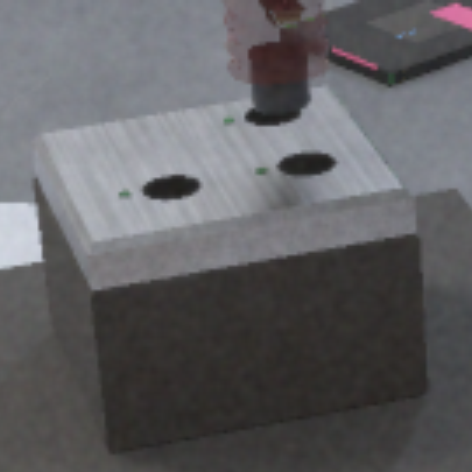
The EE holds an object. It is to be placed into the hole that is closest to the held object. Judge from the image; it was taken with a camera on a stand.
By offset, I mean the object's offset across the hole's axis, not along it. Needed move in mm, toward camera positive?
6.9 mm
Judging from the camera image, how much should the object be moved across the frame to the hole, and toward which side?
3.3 mm toward the right
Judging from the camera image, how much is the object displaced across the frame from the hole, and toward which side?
3.3 mm toward the left
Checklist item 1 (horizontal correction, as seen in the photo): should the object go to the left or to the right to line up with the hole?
Right
